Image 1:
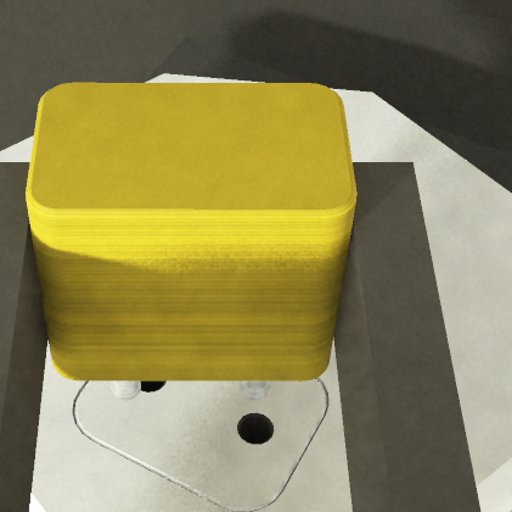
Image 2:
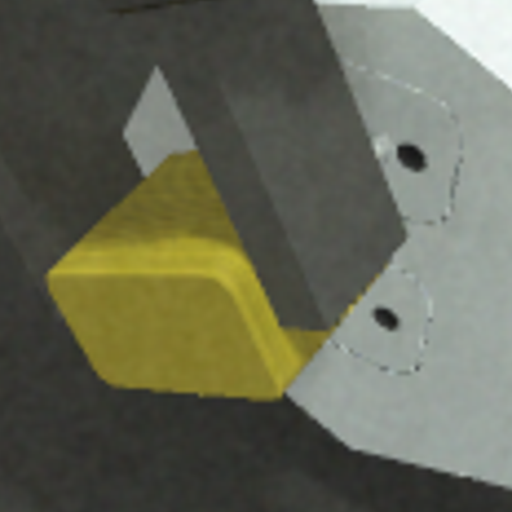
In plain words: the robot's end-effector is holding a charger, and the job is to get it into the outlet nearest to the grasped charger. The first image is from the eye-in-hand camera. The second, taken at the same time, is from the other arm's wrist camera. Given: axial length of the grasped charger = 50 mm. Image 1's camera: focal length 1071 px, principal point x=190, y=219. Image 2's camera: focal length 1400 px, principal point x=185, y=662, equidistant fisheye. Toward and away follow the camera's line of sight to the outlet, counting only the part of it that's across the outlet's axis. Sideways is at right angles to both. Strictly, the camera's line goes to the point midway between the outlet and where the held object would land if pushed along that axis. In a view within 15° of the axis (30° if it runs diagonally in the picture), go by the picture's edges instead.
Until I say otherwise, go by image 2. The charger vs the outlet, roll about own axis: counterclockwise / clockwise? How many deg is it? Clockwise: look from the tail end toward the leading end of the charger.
29.3° counterclockwise
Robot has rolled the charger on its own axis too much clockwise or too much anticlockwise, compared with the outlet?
anticlockwise
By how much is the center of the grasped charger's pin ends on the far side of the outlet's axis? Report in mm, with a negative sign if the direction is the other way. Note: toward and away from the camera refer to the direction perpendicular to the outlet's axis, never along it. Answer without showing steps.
-3.6
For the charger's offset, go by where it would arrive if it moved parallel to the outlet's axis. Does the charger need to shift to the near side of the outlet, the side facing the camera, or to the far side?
far
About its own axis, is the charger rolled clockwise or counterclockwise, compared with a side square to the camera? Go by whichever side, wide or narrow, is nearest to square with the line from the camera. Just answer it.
Clockwise
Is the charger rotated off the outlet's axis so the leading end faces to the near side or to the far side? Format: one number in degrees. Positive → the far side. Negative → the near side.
1.2
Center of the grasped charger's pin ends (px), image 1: x=190, y=390
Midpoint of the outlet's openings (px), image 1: x=201, y=402
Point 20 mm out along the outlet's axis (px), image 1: x=205, y=323
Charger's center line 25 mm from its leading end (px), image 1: x=190, y=282
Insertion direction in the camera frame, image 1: [-0.02, 0.69, 0.72]
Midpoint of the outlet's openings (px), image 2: x=361, y=134
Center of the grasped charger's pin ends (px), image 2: x=335, y=144
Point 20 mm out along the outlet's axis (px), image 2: x=298, y=202
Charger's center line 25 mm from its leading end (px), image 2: x=253, y=232
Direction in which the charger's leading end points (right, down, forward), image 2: [0.55, -0.73, 0.39]
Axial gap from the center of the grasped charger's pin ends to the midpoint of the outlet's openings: 8.7 mm
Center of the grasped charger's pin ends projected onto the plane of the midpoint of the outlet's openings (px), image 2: x=362, y=116
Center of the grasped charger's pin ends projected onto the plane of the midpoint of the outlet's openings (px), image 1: x=189, y=422
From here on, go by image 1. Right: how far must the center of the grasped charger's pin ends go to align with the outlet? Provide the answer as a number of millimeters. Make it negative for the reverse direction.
1.8
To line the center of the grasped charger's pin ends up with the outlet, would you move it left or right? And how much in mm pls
1.8 mm right
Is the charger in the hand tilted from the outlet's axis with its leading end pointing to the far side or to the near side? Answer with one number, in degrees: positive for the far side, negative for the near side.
0.8
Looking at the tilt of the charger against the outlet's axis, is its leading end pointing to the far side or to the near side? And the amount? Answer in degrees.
0.8° to the far side
